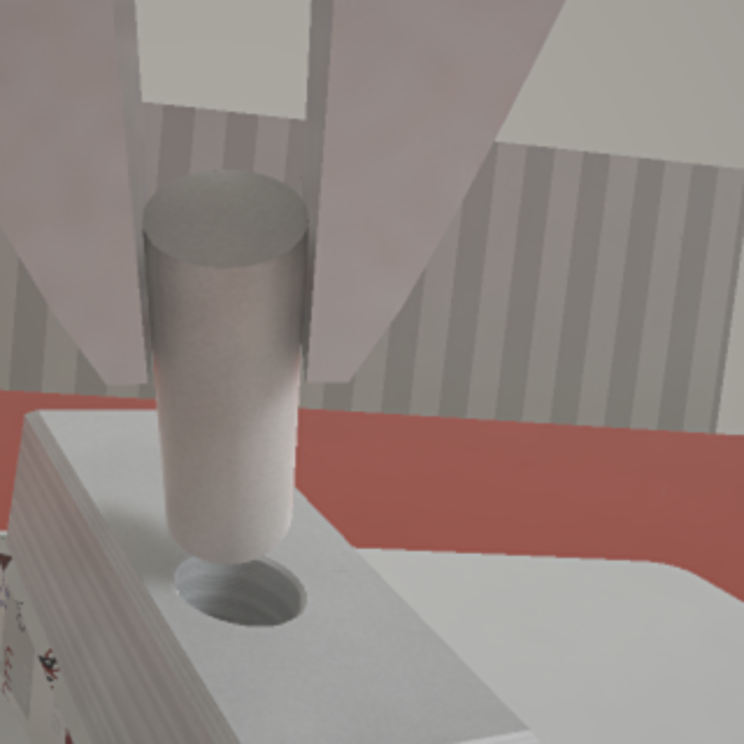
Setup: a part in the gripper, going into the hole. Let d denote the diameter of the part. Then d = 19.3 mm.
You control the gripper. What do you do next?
Tilt the part's rear end 8° right and 26° away from the camera, pivoting on its leading end. Shift the part 4 mm right and 3 mm toward the camera. Then guide it straight in.
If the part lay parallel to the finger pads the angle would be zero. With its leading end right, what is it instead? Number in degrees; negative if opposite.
0
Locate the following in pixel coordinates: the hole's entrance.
(238, 584)
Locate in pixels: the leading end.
(228, 510)
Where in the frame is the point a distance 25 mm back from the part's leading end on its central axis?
(227, 397)
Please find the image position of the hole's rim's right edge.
(302, 599)
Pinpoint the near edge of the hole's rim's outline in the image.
(231, 620)
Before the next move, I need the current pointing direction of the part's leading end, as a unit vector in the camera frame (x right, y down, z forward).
[0.02, 0.75, 0.66]
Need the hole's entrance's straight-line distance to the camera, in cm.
15.9 cm
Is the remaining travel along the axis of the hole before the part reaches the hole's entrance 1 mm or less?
no
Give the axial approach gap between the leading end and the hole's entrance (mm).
10
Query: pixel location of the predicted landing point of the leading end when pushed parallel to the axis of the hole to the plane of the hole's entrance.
(215, 568)
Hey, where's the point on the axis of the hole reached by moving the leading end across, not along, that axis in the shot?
(252, 525)
